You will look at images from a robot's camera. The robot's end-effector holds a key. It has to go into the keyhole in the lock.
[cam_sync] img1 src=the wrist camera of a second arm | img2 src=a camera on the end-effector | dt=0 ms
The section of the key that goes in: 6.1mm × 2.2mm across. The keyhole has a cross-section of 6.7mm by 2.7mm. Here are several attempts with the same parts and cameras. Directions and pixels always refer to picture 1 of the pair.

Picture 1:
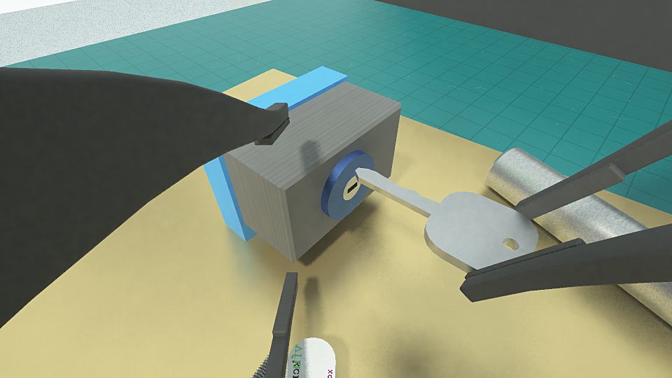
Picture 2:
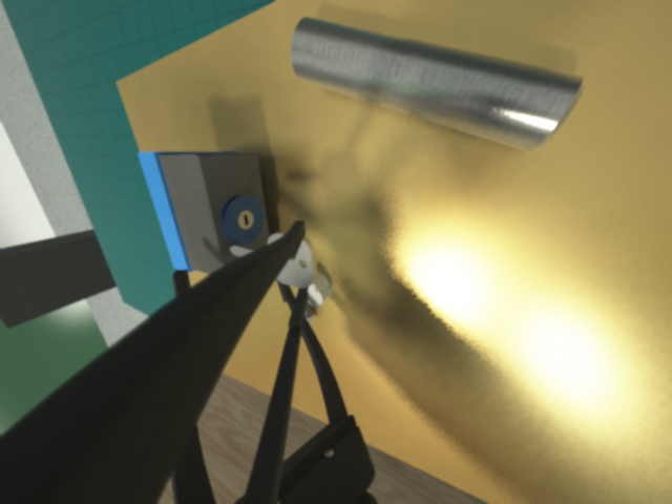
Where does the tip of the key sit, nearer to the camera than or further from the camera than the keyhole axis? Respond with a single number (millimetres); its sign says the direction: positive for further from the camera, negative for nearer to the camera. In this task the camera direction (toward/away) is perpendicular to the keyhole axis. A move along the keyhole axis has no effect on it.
-23.4
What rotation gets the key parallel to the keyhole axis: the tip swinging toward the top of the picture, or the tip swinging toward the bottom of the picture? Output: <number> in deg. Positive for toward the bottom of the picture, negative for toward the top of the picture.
-2.0
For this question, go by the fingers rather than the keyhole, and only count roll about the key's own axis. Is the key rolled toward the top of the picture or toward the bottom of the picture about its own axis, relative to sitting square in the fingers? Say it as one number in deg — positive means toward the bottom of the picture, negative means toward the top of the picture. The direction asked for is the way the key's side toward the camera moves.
+0.1
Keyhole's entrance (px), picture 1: (352, 187)
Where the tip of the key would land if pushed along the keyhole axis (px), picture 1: (335, 159)

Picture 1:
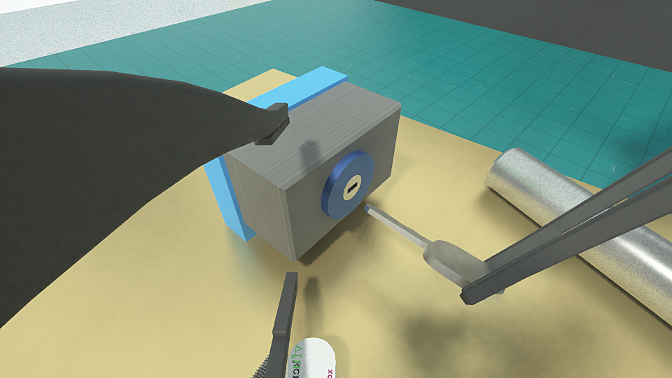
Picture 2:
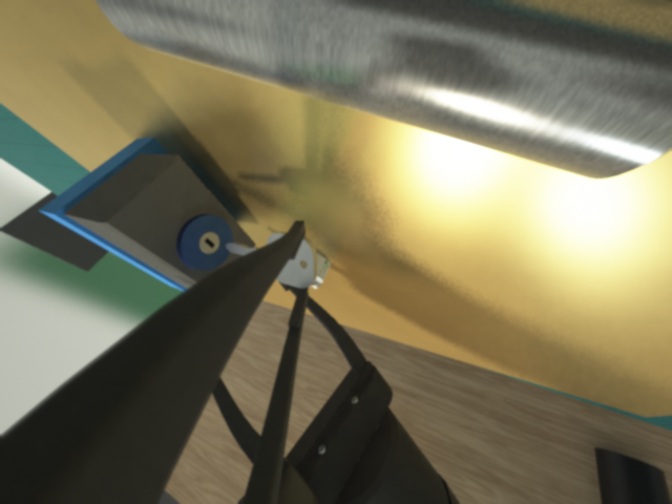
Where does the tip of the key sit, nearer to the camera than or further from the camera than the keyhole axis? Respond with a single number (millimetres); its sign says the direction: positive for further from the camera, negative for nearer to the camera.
-0.1
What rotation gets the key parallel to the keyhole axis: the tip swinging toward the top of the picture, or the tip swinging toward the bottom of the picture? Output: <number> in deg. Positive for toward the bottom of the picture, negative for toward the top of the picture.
+0.9
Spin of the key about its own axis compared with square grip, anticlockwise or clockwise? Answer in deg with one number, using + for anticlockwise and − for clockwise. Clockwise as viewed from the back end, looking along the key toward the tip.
0.0
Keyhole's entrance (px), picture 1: (352, 187)
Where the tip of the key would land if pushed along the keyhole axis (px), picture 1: (347, 195)

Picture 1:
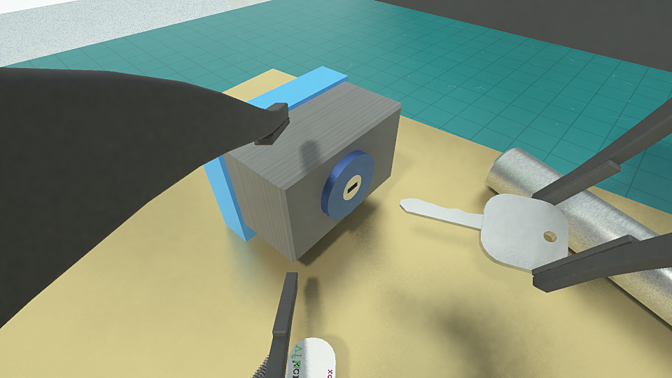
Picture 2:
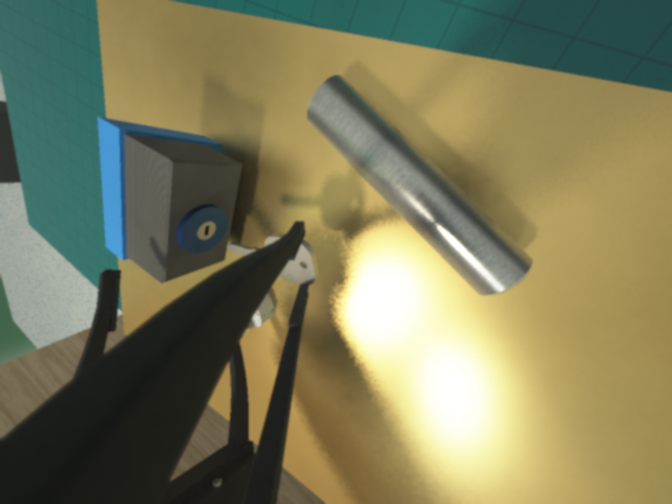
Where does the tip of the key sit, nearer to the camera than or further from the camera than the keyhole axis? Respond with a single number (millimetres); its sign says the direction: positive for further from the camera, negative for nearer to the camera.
-1.6
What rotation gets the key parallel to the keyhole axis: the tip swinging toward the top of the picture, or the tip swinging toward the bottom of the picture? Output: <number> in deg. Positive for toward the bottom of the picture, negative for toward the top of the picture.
-16.5
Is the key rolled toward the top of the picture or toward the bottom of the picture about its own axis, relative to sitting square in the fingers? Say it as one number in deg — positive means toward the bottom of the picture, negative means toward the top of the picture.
+13.5
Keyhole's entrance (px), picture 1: (352, 187)
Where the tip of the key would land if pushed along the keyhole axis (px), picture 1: (356, 178)
